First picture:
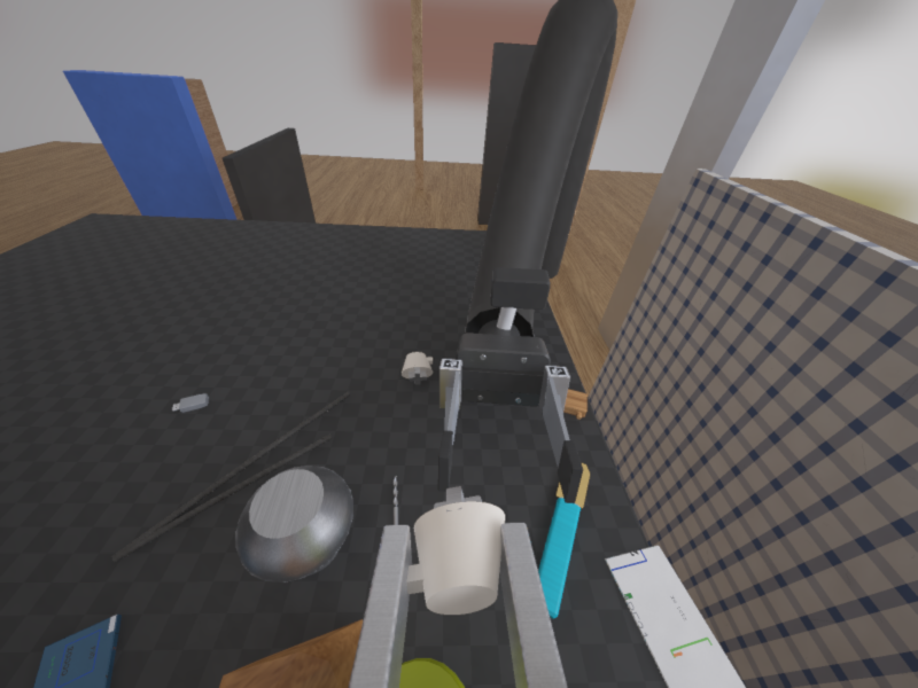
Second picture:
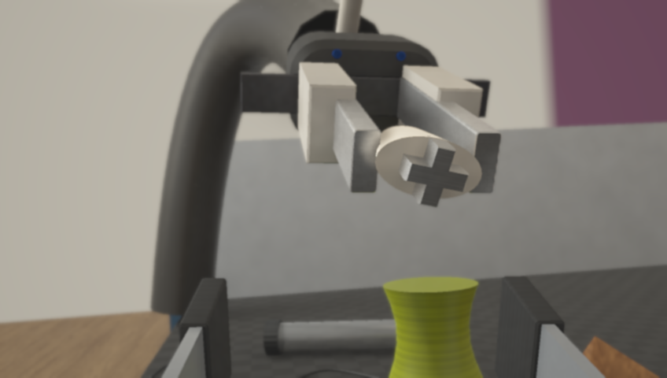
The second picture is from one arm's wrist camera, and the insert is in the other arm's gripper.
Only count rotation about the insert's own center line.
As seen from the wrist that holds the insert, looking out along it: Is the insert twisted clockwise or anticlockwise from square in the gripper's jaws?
anticlockwise
